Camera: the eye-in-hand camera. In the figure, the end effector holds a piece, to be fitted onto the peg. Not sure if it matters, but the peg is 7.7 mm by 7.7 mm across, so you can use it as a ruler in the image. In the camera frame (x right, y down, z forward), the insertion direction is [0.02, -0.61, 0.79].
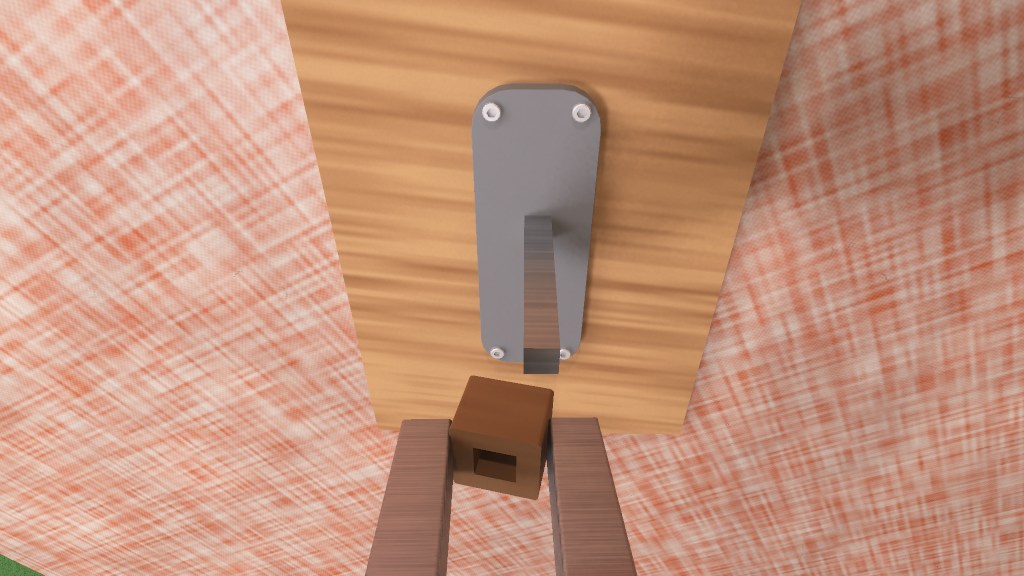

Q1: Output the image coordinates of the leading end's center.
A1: [511, 409]
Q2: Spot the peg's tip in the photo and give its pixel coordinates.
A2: [541, 361]
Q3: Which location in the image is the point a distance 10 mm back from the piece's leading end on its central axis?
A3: [500, 446]
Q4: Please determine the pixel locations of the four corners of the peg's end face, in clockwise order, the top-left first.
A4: [523, 348], [560, 348], [558, 374], [523, 373]
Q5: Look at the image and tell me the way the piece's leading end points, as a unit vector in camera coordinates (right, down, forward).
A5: [0.22, -0.59, 0.77]
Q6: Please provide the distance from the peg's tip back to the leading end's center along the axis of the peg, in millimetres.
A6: 5
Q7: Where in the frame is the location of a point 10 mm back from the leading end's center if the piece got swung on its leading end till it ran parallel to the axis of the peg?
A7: [510, 447]
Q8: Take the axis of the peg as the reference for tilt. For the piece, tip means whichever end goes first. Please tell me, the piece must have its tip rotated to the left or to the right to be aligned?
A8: To the left.
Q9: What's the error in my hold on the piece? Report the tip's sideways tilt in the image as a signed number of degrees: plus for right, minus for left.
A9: 12°
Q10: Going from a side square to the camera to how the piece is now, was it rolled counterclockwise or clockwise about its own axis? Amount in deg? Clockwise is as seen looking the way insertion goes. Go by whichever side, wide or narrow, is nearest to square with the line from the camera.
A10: 10° counterclockwise
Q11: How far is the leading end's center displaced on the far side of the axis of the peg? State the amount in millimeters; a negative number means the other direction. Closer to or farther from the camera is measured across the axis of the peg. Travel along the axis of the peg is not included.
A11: +10
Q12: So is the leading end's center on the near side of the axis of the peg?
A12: no
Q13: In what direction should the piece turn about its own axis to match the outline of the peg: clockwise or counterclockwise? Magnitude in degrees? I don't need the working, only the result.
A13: 1° counterclockwise
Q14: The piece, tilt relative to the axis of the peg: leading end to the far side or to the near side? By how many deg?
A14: 0°
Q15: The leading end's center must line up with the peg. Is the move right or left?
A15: right
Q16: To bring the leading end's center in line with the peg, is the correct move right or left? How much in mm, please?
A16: 7 mm right
